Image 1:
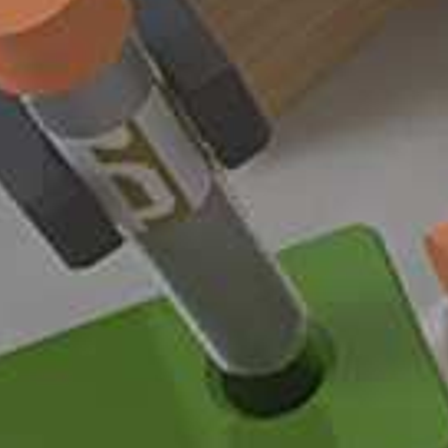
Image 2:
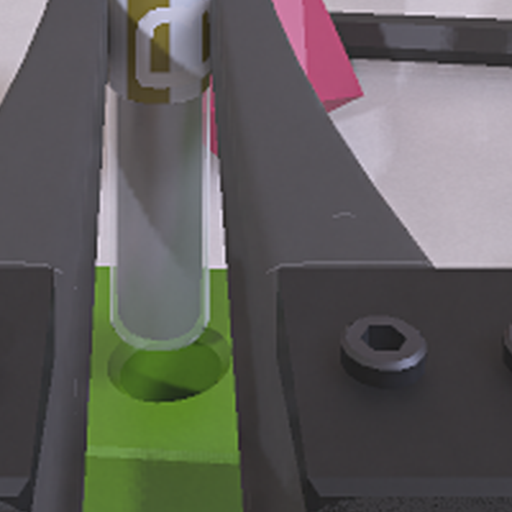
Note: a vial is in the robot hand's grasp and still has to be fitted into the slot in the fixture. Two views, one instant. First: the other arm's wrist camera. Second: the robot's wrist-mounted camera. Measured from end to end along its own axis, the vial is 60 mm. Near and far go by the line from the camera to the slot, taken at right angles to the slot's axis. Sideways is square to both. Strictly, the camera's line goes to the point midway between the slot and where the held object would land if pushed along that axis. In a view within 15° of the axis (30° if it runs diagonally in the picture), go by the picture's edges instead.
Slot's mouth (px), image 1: (270, 365)
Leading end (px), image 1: (262, 334)
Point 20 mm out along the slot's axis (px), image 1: (225, 258)
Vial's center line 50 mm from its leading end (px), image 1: (65, 47)
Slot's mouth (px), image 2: (169, 360)
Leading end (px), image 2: (159, 323)
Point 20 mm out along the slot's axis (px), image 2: (148, 200)
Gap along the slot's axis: 5.1 mm
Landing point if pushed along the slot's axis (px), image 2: (164, 363)
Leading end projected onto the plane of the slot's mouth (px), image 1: (272, 360)
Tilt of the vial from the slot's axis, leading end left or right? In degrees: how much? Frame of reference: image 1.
Right, 7°
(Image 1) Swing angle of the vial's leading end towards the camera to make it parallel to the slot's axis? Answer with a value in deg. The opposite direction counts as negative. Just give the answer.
1
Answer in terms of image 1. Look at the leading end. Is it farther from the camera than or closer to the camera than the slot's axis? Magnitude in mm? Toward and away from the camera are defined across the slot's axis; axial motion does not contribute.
Farther, 0.6 mm
